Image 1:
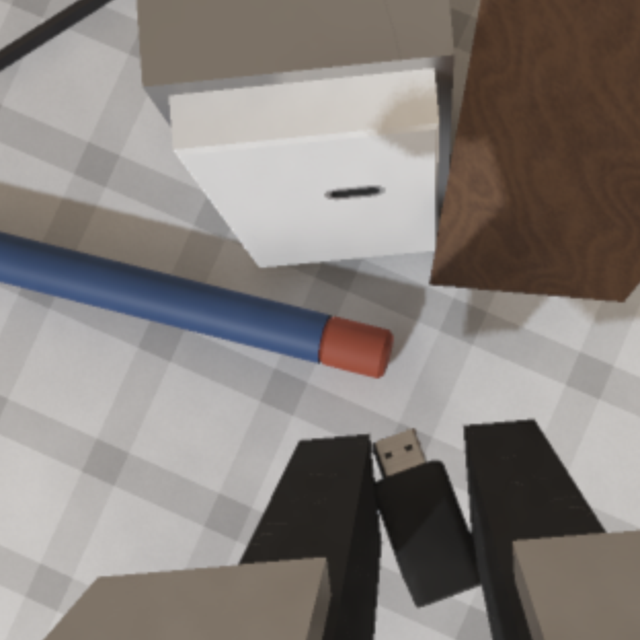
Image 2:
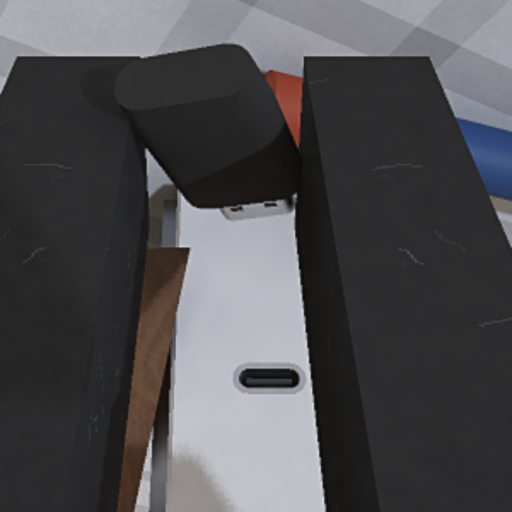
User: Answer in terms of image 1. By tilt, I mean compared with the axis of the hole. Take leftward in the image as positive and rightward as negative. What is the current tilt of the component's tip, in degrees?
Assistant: 14°
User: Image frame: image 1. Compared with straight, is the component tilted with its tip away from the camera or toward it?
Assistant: It's tilted with its tip away from the camera.
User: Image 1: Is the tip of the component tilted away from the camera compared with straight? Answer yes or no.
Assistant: yes
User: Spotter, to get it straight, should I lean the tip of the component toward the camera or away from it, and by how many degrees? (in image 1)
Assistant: Toward the camera, 14°
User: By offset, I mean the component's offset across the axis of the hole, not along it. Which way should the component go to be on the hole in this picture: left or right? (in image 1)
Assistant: left
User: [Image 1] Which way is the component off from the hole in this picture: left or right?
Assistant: right
